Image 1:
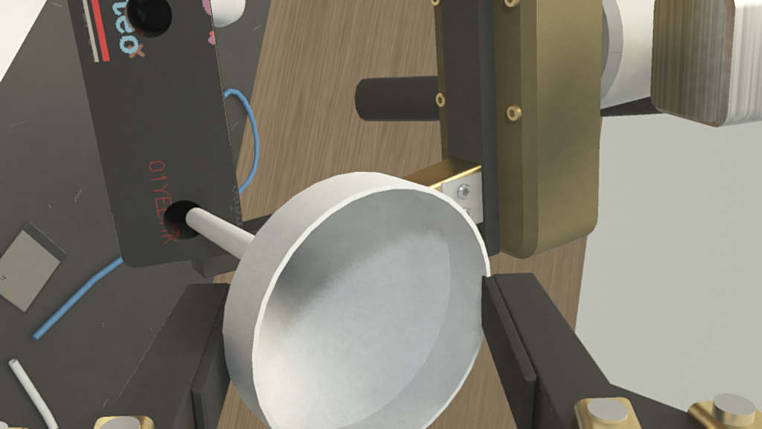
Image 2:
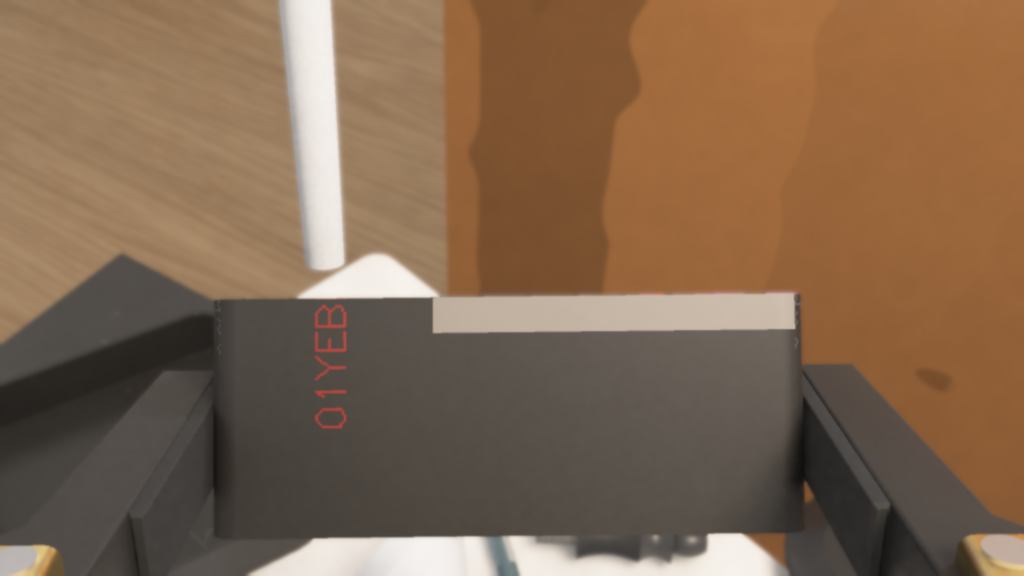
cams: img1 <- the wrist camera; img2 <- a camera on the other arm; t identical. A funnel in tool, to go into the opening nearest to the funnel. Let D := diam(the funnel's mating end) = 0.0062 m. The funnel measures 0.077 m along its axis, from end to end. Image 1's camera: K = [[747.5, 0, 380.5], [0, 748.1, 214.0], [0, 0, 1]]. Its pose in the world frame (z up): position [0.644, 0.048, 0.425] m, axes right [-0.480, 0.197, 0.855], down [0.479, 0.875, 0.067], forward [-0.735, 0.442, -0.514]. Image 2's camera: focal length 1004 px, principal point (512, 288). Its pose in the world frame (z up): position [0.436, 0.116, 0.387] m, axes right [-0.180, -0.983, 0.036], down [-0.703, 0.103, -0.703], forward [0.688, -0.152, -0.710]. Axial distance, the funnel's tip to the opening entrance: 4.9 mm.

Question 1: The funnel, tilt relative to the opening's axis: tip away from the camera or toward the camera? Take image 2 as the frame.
Away
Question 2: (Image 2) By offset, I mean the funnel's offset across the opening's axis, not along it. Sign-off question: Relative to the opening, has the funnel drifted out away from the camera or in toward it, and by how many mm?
In toward the camera, 3.3 mm
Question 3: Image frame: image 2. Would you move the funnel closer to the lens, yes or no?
No
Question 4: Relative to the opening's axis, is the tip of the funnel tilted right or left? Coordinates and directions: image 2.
Right
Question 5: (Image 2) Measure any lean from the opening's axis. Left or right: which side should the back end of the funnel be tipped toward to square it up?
Right
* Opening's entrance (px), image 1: (184, 220)
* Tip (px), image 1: (195, 217)
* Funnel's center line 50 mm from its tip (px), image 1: (299, 277)
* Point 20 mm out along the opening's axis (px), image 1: (181, 248)
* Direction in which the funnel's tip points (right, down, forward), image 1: [-0.59, -0.22, 0.78]
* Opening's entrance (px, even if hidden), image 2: (316, 301)
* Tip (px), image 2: (325, 263)
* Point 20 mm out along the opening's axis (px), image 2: (316, 152)
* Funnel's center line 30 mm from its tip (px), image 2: (306, 28)
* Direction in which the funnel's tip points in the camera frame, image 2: [0.01, 0.93, 0.37]
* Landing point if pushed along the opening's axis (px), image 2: (325, 300)
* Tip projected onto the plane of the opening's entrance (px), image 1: (196, 211)
